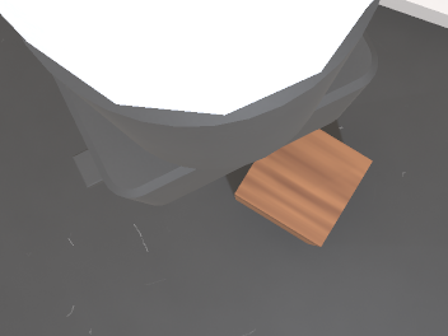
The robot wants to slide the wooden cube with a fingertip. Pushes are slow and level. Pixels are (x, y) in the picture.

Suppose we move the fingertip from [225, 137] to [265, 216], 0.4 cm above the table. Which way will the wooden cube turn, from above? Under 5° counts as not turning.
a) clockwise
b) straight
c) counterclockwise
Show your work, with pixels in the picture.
In the picture, it goes mostly down.
The center of mass is at [298, 181]. Projected to the push's height, it's at [294, 185].
The push's line passes left of the center of mass.
Pushing down, left of the center of mass, turns it counterclockwise.
Answer: c
